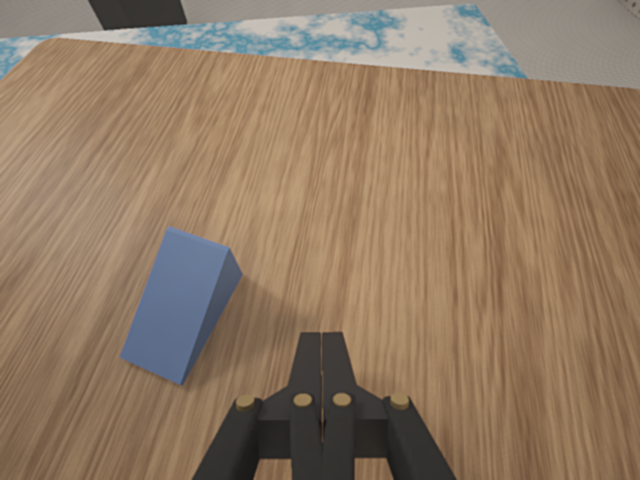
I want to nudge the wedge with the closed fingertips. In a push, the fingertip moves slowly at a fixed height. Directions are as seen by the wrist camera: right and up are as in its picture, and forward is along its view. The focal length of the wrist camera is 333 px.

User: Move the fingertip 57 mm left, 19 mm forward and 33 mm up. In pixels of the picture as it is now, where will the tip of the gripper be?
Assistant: (195, 259)

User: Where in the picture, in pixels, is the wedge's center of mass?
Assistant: (188, 292)

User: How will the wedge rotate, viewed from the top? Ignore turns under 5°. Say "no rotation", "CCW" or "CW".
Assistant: CCW
